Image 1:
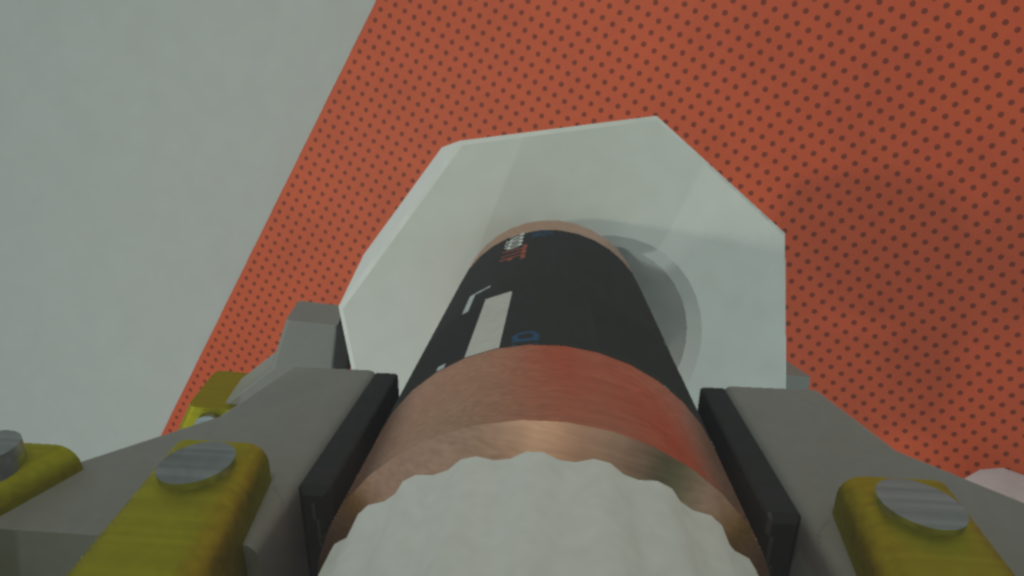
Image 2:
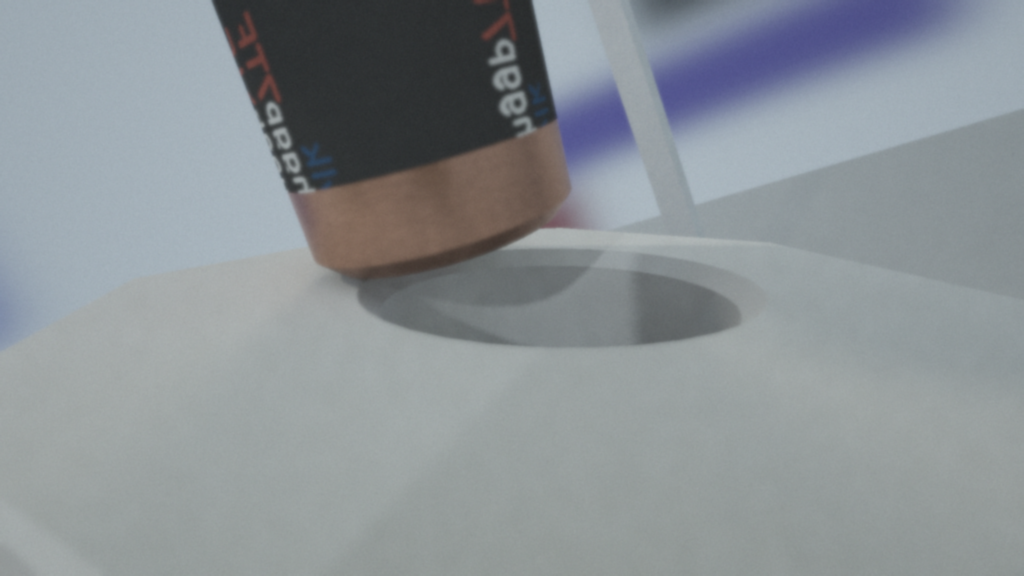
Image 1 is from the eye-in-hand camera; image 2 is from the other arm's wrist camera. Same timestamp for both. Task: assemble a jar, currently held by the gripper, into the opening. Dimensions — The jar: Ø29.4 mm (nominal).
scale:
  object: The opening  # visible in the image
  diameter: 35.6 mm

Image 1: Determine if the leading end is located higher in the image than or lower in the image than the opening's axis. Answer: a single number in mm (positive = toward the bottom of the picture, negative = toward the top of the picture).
-8.9
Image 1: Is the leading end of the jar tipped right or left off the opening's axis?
Right
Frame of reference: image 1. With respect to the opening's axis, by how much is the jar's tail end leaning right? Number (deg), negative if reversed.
-14
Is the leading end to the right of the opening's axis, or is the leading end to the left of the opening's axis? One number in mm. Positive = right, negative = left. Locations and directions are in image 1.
-10.7
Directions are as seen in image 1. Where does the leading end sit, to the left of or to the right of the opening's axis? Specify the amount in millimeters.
Left, 10.7 mm
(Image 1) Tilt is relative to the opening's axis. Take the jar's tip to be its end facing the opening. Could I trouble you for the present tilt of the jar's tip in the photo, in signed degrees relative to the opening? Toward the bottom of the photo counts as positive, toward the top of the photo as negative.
-5°
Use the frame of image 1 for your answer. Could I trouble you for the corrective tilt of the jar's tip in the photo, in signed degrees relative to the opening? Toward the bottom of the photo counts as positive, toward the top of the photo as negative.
+5°
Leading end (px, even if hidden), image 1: x=549, y=304
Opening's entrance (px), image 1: x=600, y=343
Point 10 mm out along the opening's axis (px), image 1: x=620, y=362
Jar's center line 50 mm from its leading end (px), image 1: x=542, y=503
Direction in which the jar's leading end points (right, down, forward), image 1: [0.07, -0.31, 0.95]
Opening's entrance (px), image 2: x=556, y=281
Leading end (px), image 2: x=448, y=233
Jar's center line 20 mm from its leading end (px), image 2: x=393, y=48
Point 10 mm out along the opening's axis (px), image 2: x=557, y=182
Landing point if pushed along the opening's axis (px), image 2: x=449, y=267
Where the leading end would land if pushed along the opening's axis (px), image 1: x=543, y=298
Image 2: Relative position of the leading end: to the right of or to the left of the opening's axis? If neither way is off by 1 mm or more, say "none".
Left
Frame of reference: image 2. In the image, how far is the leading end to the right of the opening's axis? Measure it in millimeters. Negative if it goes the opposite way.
-11.6
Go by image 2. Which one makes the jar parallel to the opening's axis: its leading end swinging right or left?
Left
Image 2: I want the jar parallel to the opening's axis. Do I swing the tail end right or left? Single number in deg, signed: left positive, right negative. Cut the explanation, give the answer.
-14
